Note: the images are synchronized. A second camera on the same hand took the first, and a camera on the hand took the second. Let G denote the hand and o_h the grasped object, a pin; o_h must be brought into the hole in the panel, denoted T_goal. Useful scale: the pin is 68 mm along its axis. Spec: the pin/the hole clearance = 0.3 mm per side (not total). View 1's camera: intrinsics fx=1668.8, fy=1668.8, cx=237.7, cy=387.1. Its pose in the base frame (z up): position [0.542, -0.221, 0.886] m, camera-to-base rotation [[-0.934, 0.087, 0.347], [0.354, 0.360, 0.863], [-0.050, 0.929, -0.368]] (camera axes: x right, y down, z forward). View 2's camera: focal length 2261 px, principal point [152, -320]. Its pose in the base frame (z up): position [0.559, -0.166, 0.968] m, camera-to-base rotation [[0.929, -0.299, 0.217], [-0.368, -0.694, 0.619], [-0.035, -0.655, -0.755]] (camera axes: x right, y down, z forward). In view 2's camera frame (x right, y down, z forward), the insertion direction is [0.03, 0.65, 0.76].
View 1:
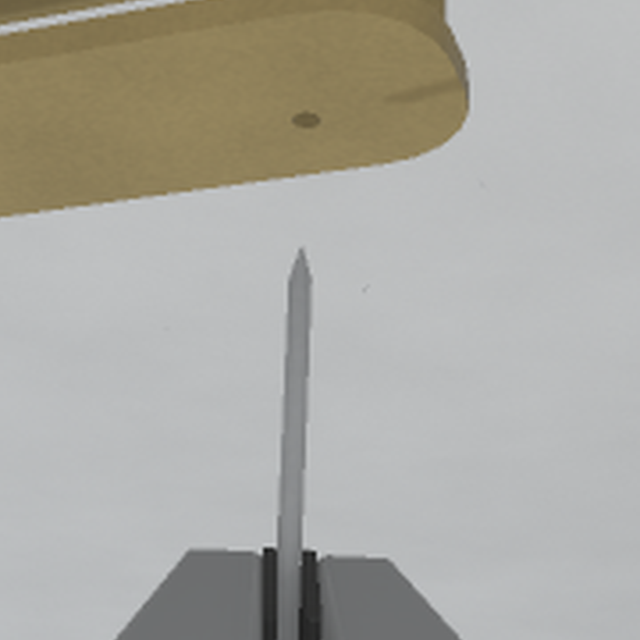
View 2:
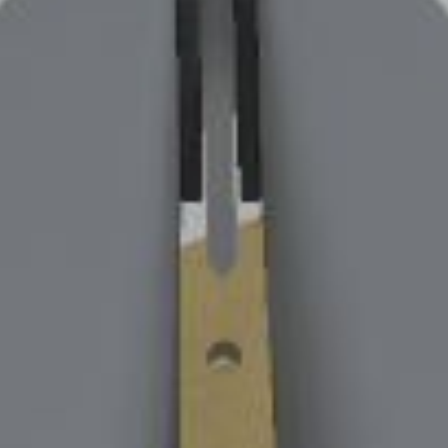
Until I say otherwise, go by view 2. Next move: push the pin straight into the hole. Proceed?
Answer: Yes. It's lined up and straight, so push it straight in.
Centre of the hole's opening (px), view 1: [306, 120]
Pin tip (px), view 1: [301, 248]
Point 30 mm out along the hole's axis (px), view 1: [293, 438]
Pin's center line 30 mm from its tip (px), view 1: [287, 587]
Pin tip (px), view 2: [222, 279]
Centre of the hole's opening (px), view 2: [224, 357]
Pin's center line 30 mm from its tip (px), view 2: [217, 49]
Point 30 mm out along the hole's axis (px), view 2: [219, 154]
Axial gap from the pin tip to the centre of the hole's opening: 12.6 mm
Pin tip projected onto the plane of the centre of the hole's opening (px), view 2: [224, 357]
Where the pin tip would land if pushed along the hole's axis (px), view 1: [306, 120]

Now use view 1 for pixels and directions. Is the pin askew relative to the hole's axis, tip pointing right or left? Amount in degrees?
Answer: Right, 0.1°
